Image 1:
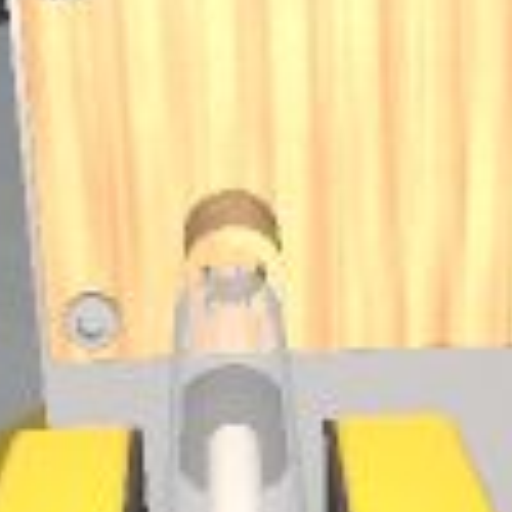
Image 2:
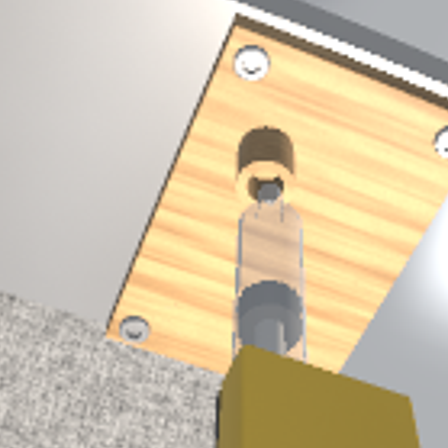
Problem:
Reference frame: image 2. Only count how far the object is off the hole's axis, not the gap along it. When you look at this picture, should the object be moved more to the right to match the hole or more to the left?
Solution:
left

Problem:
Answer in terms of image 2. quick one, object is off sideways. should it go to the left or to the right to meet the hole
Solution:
to the left

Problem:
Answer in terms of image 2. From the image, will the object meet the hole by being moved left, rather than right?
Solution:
Yes
